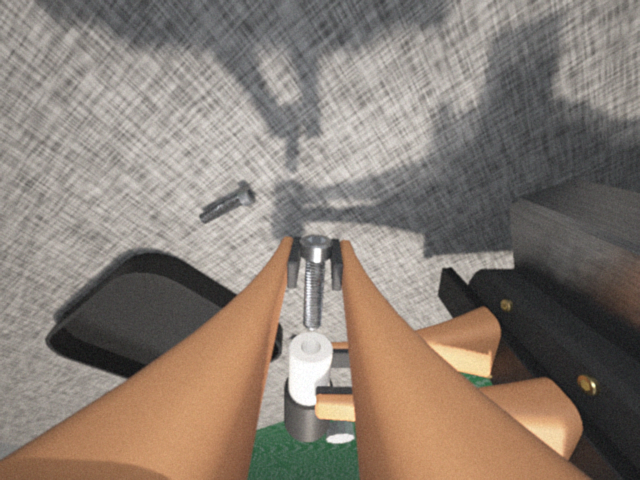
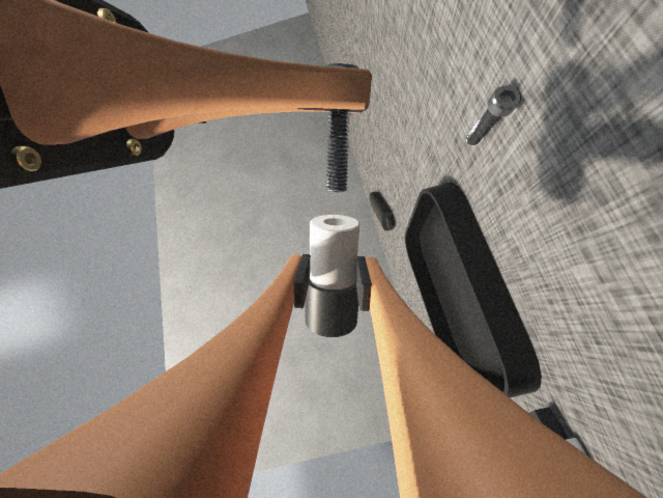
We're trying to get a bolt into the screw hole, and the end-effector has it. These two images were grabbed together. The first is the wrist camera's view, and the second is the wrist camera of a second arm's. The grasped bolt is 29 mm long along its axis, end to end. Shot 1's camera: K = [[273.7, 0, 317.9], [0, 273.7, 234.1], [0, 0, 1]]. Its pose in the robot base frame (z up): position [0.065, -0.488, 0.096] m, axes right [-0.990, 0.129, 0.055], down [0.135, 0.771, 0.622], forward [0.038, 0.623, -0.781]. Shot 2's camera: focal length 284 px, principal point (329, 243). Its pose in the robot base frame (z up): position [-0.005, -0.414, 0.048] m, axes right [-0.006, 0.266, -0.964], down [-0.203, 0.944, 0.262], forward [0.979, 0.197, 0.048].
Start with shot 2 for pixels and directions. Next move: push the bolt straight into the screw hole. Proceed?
Yes. It's lined up and straight, so push it straight in.
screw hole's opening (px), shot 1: (310, 346)
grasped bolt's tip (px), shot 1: (312, 324)
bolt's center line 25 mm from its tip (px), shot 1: (315, 252)
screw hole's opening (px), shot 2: (335, 221)
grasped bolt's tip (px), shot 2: (336, 190)
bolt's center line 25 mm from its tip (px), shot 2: (340, 86)
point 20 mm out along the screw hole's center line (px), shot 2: (337, 147)
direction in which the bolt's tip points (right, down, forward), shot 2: [-0.03, 0.92, 0.38]
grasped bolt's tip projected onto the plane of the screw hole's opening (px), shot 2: (335, 221)
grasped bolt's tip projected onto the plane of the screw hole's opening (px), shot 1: (310, 346)
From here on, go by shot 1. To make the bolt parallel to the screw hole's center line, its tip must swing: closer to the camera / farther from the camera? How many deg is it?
0.0°
